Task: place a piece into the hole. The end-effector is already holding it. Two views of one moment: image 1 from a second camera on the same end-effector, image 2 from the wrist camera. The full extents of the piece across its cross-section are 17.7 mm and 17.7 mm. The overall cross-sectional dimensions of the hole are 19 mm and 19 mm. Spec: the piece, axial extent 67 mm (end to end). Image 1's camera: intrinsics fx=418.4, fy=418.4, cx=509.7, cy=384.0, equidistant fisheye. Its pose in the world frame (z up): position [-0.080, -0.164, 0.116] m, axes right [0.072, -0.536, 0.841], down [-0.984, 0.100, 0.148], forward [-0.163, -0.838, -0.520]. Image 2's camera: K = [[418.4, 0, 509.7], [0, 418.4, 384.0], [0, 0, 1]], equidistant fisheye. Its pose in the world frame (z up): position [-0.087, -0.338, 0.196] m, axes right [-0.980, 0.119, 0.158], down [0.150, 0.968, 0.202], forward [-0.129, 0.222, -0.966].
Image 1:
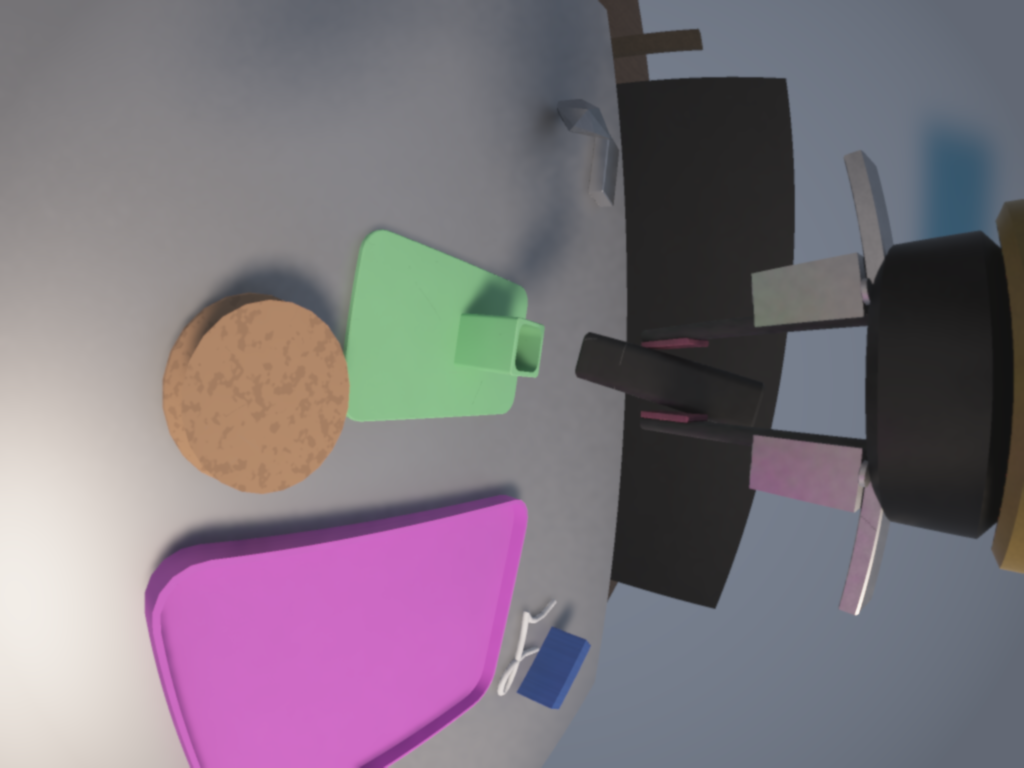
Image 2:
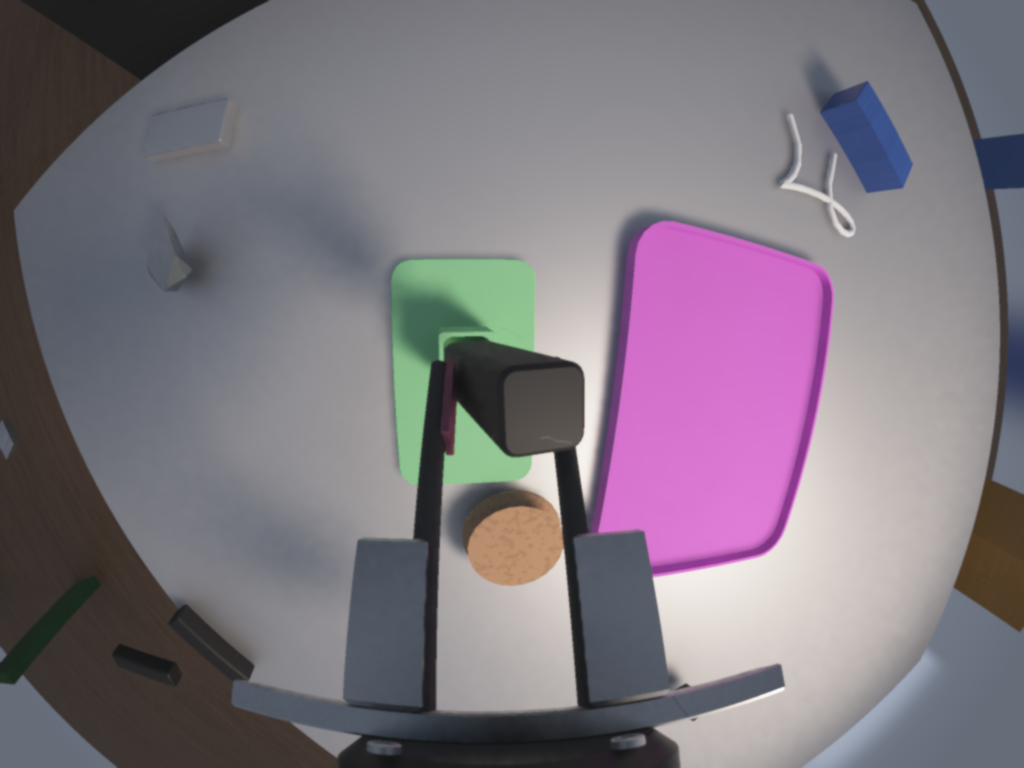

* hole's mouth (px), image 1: x=528, y=348
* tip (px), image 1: x=586, y=354
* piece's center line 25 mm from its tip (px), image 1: x=647, y=373
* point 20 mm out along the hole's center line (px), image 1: x=573, y=354
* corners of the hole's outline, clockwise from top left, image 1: x=520, y=322, x=542, y=329, x=536, y=373, x=513, y=370
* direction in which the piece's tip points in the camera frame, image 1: [-0.83, -0.29, 0.47]
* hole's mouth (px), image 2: x=467, y=360
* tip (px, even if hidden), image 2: x=470, y=367
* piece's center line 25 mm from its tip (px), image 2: x=488, y=378
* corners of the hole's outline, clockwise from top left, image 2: x=443, y=336, x=491, y=335, x=491, y=383, x=443, y=384
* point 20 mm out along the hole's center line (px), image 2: x=470, y=368
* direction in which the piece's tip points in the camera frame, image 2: [-0.30, -0.16, 0.94]
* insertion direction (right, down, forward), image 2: [-0.16, -0.20, 0.97]
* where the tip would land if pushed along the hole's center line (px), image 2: x=466, y=357
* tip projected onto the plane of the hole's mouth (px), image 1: x=530, y=347
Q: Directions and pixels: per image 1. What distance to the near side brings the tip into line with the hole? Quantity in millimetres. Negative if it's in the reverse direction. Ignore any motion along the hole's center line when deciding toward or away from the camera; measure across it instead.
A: 1.2
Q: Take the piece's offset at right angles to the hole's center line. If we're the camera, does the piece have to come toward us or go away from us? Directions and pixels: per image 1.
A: toward us
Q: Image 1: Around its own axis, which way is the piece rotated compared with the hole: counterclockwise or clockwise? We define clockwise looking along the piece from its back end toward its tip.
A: counterclockwise
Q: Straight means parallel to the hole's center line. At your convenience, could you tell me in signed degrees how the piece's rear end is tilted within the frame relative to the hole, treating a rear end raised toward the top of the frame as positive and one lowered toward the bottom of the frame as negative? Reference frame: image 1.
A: -8.4°
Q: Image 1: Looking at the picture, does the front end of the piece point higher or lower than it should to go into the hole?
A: higher
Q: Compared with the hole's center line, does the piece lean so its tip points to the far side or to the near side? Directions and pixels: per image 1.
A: near side
